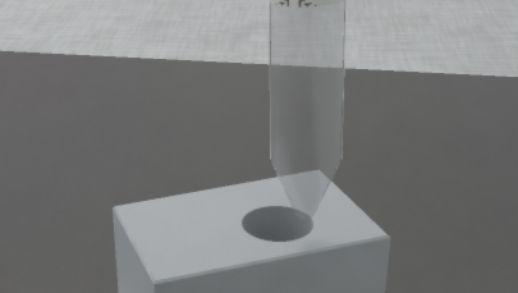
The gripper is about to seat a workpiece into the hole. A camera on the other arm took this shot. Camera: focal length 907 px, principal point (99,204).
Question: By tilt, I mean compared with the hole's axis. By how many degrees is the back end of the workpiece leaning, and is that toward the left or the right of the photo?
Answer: 2°, toward the left.
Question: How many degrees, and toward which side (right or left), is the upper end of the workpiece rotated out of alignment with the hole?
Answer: 2° to the left
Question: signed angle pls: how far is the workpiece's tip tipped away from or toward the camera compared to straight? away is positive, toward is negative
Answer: -6°
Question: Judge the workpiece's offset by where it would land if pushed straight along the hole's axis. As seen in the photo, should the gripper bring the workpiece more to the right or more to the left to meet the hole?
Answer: It should bring it more to the left.
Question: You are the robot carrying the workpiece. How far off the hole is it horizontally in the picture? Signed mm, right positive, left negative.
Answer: +6 mm
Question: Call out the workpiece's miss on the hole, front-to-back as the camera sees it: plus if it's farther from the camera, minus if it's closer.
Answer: -6 mm
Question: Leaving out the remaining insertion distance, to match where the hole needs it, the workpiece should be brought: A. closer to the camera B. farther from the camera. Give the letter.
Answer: B
